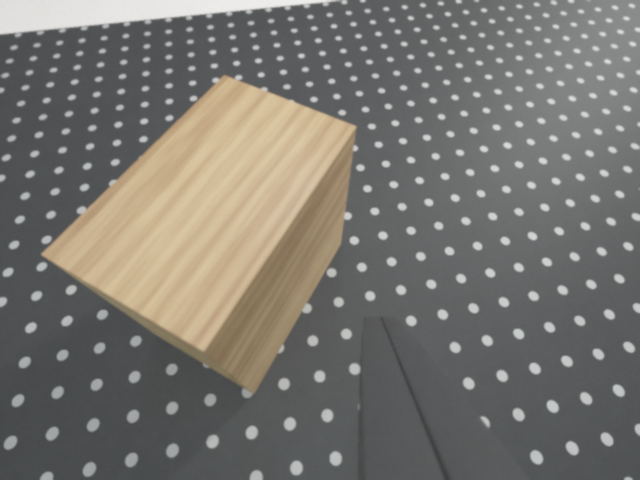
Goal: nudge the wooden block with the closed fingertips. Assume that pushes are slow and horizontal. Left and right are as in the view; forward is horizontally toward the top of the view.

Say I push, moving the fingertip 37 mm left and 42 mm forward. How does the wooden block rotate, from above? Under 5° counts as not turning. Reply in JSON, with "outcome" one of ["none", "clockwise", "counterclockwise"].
{"outcome": "counterclockwise"}
